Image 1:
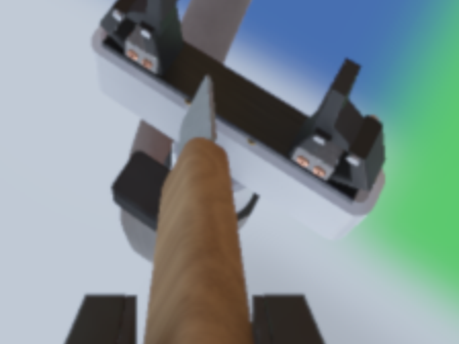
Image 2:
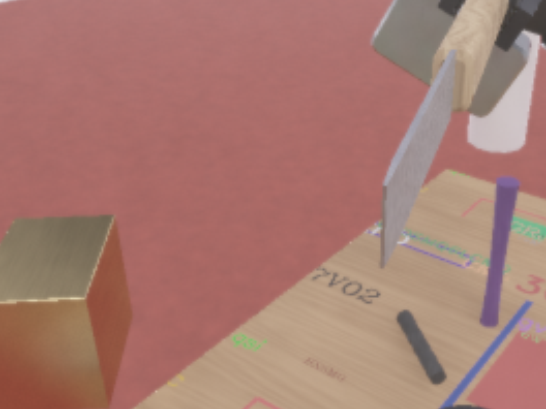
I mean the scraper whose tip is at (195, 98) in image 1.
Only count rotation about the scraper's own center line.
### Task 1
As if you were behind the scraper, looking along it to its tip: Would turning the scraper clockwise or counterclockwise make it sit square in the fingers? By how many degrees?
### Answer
counterclockwise, 28°
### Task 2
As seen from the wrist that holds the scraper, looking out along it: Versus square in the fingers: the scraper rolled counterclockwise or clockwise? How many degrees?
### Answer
clockwise, 28°
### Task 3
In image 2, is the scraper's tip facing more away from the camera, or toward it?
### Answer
toward
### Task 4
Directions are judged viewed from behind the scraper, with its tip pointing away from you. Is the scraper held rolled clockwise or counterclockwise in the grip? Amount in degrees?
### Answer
clockwise, 28°
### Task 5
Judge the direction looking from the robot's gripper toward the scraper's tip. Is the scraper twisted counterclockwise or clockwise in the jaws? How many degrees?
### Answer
clockwise, 28°
